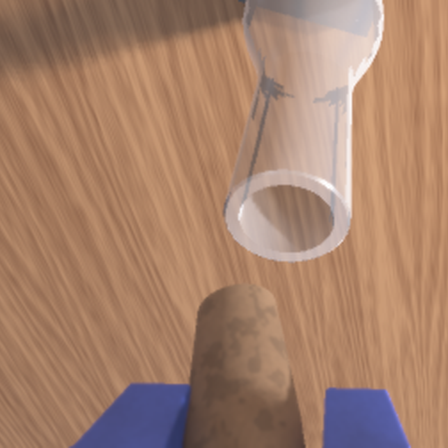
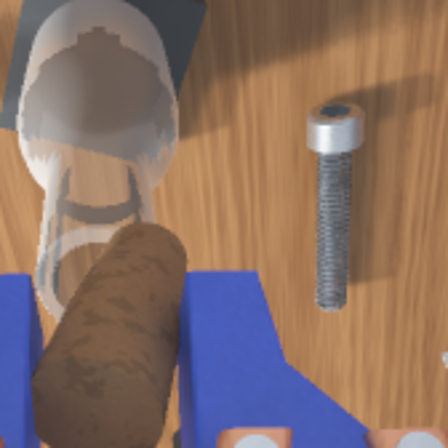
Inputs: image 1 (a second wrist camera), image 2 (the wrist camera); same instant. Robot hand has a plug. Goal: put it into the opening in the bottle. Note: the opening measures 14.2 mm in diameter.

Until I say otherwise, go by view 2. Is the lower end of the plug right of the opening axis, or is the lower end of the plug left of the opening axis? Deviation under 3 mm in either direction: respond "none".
right

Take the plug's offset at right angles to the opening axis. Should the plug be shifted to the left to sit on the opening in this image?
Yes

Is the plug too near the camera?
Yes

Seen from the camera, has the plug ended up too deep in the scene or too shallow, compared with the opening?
Too shallow

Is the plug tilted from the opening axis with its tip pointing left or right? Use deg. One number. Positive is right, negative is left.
13
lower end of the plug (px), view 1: (237, 310)
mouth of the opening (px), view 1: (286, 220)
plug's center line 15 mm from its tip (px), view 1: (242, 421)
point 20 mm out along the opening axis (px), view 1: (268, 351)
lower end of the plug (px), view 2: (146, 259)
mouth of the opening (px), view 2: (99, 283)
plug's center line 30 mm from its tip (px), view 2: (96, 403)
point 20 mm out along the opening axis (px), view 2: (99, 365)
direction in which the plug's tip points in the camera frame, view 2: [0.19, -0.59, 0.78]
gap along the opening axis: 8.5 mm
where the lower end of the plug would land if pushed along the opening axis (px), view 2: (143, 229)
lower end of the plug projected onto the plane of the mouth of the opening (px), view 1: (247, 260)
